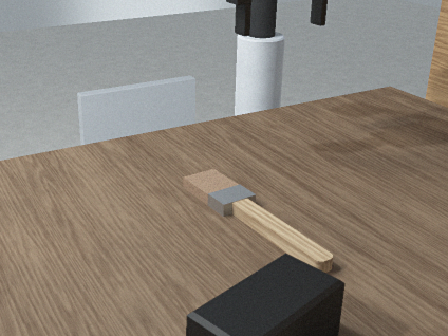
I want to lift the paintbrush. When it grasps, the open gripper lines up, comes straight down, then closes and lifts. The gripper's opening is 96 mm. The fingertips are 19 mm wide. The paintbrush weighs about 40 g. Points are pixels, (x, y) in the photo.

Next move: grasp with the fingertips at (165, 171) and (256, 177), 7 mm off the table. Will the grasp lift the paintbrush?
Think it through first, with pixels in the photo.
Way in: clear.
The fingers overlap it by 5 mm from their tips.
They meet a corner or a slope.
That's too steep for friction to hold.
Answer: No.
